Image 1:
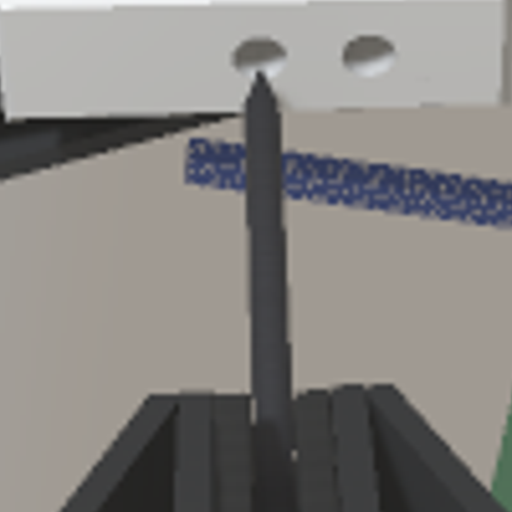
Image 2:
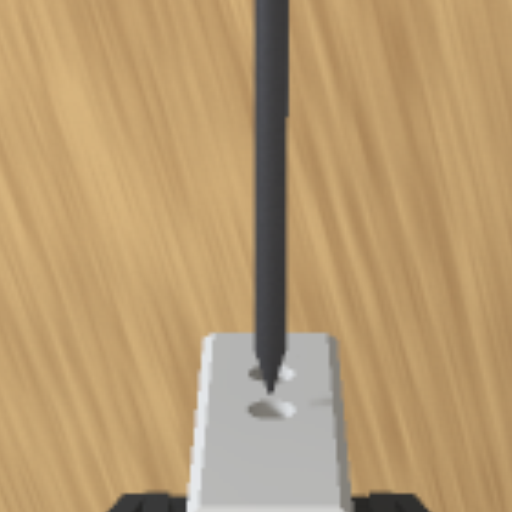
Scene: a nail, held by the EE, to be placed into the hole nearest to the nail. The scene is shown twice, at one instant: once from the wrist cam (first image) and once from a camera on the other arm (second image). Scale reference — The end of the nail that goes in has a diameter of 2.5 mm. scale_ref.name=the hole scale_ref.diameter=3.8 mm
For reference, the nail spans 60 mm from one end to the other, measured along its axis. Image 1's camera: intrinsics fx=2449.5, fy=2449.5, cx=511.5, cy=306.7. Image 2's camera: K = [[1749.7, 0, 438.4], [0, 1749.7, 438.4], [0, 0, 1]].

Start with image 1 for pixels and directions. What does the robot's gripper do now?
It's lined up and straight, so slide it straight in.
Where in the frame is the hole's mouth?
(260, 58)
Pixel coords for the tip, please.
(260, 71)
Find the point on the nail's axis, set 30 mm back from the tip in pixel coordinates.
(272, 405)
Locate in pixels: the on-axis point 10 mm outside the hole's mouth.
(263, 159)
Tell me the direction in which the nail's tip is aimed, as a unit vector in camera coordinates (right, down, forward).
[-0.09, -0.73, 0.67]
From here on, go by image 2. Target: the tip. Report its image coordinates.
(270, 393)
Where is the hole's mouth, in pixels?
(271, 409)
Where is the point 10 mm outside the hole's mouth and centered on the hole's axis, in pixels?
(271, 290)
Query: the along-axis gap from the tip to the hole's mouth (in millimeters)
1.4 mm
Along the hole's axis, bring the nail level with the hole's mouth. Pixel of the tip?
(270, 409)
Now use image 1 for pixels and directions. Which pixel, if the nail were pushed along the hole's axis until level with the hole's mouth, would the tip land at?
(259, 57)
